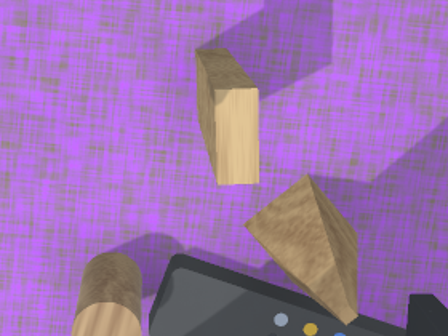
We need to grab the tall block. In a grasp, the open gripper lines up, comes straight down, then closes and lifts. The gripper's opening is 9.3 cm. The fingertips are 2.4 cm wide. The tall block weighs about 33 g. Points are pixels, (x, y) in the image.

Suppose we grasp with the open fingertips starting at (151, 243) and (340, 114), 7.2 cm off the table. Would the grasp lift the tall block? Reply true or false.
false
